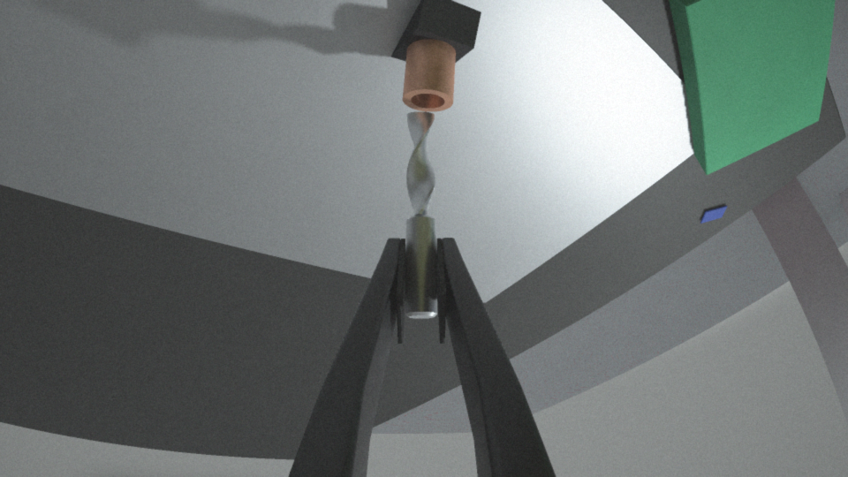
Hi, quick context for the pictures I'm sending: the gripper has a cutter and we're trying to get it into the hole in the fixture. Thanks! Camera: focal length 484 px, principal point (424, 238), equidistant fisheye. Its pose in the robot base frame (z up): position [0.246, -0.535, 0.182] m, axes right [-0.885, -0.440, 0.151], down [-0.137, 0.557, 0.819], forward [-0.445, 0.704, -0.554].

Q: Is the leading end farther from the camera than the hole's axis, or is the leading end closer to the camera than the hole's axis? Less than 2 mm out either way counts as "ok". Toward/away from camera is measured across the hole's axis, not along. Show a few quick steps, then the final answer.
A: Leading end at (420, 114), hole at (427, 101)
Gap along the axis ≈ 3.4 mm
Pushed straight in, it lands at (421, 107)
Its miss has a component of 7.0 px farther from the camera
Scale that way ≈ 1.02 px/mm
Offset = 7.0 / 1.02 = 6.9 mm
Answer: Farther

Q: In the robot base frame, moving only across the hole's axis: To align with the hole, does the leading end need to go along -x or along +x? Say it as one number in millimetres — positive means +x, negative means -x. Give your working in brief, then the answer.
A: Move right ≈ 2.5 mm, along [-0.90, -0.39, 0.20]
Move farther from the camera ≈ -6.9 mm, along [-0.43, 0.80, -0.41]
x: 2.5 × -0.9 + -6.9 × -0.43 = 0.7 mm
Answer: 0.7

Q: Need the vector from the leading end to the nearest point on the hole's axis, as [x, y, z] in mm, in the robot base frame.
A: [0.7, -6.5, 3.3]

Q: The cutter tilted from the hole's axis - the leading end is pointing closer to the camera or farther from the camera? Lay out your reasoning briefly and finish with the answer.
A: If it were straight, the cutter would be seen about 65° from end-on
It's seen about 59° from end-on
Its tail end leans 65 - 59 = 6° closer to the camera, so its leading end points farther from the camera
Answer: Farther

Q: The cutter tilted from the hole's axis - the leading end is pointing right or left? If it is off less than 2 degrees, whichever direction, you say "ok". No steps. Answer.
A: Left

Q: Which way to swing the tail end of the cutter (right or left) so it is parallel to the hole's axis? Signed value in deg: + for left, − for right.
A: 4

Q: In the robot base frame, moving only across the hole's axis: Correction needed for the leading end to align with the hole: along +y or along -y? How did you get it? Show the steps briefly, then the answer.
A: Move right ≈ 2.5 mm, along [-0.90, -0.39, 0.20]
Move farther from the camera ≈ -6.9 mm, along [-0.43, 0.80, -0.41]
y: 2.5 × -0.39 + -6.9 × 0.8 = -6.5 mm
Answer: -y

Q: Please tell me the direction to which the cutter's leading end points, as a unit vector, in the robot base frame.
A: [0.01, -0.33, -0.94]

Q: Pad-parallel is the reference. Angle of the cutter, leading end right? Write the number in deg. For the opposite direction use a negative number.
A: 0

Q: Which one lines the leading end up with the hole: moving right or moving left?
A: Right

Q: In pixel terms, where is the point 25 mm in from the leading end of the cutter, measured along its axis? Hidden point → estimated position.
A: (420, 167)

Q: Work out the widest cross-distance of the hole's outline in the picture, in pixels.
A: 34

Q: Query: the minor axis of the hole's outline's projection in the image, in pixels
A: 15

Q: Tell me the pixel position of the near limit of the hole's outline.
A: (428, 93)

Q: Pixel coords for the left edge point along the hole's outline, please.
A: (410, 99)

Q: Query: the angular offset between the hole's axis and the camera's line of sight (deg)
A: 64

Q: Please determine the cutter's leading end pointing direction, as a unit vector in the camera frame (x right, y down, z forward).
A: [0.00, -0.96, 0.28]

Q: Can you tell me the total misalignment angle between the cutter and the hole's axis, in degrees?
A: 8
